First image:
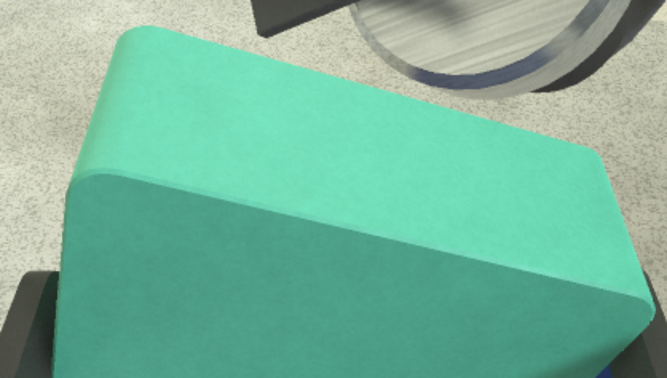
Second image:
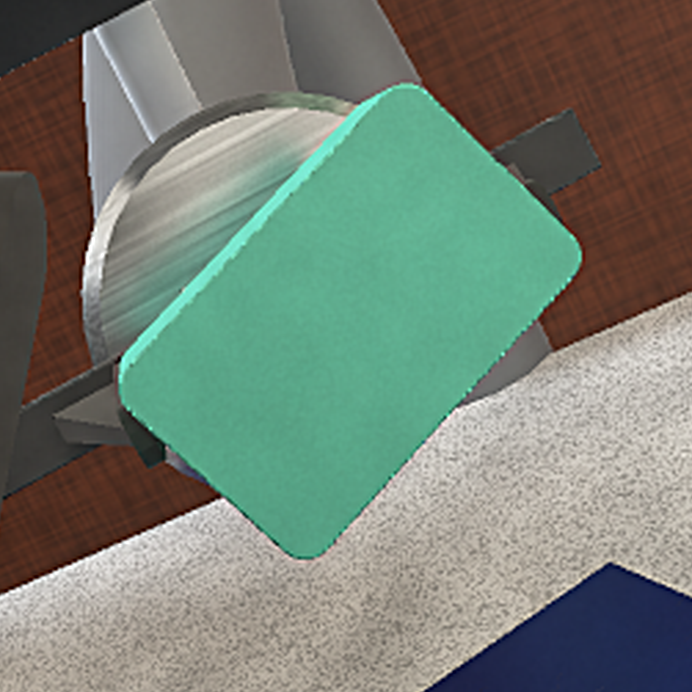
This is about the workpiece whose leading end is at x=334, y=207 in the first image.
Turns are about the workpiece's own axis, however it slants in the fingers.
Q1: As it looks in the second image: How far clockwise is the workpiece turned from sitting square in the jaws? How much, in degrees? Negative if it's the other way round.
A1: -18
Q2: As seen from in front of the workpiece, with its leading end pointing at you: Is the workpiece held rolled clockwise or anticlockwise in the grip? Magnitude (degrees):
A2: anticlockwise, 18 deg
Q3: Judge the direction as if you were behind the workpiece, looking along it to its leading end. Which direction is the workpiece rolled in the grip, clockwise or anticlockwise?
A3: clockwise
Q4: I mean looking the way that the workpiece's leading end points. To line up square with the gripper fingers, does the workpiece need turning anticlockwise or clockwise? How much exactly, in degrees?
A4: anticlockwise, 18 deg
